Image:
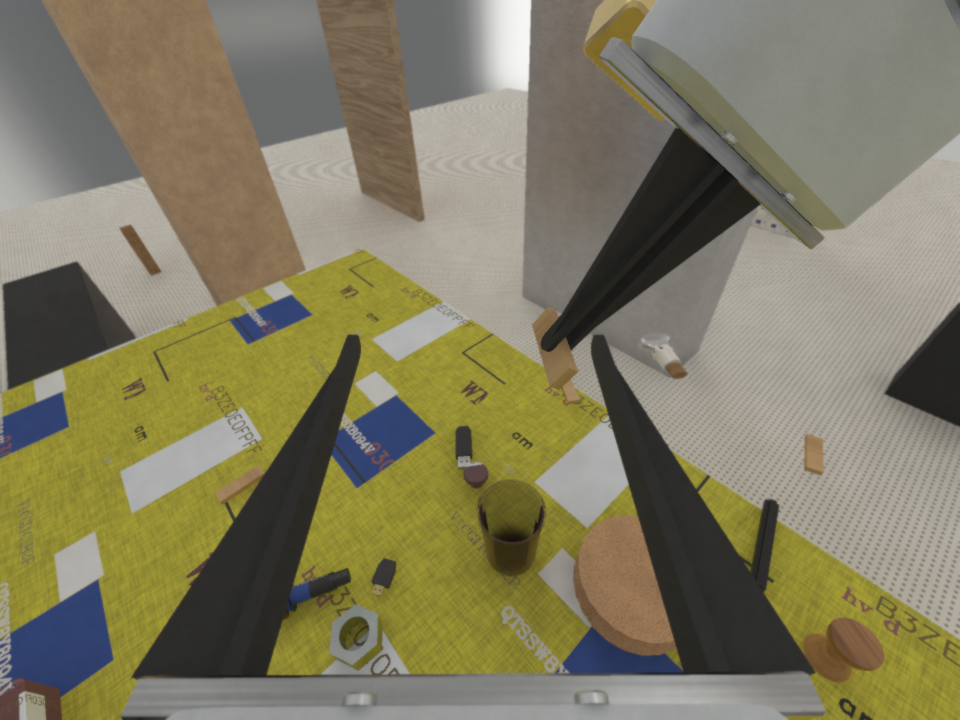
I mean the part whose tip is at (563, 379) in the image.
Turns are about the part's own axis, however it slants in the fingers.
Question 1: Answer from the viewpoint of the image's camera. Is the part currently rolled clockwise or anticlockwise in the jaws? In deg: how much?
0 deg
